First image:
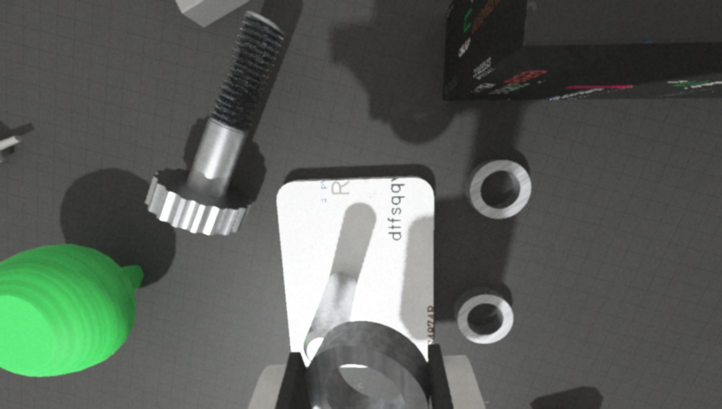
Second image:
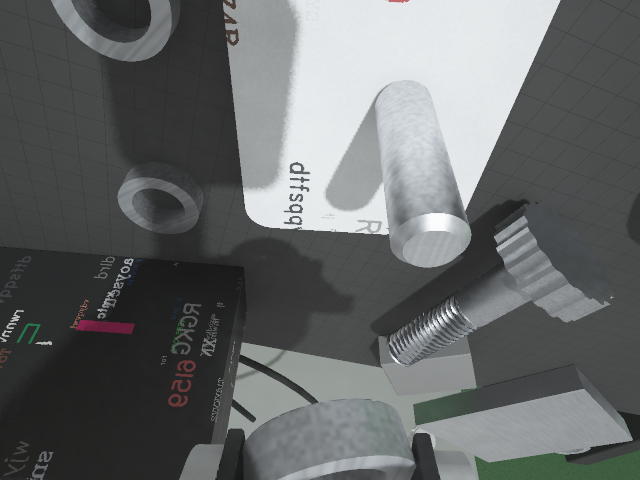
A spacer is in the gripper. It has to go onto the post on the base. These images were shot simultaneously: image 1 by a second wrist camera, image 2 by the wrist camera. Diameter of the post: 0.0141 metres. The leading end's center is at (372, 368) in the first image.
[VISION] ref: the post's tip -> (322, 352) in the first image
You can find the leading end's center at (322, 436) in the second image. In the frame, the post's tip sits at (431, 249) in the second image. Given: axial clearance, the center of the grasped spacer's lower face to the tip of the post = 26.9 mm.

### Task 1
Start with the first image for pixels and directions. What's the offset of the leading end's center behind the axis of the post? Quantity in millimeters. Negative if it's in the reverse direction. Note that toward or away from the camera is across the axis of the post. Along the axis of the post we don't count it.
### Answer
-19.6

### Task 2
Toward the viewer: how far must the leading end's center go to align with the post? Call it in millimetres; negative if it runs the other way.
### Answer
-19.6

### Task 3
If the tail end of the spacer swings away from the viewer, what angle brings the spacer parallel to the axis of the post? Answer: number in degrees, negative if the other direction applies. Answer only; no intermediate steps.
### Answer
-8

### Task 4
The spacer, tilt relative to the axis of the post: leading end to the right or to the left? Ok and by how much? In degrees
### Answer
Right, 11°

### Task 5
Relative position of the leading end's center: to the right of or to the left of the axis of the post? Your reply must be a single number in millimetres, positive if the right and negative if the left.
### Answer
13.7

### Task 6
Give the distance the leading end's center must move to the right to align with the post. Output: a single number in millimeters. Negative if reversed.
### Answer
-13.7

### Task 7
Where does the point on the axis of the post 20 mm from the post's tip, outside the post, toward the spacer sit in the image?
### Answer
(308, 403)

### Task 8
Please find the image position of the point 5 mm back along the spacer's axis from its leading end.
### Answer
(366, 387)

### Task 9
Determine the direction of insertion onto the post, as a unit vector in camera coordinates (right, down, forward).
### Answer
[0.07, -0.20, 0.98]

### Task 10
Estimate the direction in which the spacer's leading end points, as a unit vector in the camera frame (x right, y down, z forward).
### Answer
[0.27, -0.29, 0.92]

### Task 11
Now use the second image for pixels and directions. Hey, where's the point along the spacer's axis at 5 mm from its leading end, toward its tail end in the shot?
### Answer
(329, 469)

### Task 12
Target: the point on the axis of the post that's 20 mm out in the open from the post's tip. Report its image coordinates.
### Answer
(453, 356)

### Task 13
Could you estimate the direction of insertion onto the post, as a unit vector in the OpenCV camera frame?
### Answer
[0.03, -0.75, 0.66]

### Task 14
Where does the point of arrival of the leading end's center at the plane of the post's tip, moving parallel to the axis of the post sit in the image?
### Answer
(325, 296)

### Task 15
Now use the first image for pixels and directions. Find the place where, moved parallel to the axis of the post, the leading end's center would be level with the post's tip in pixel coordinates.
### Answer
(375, 305)
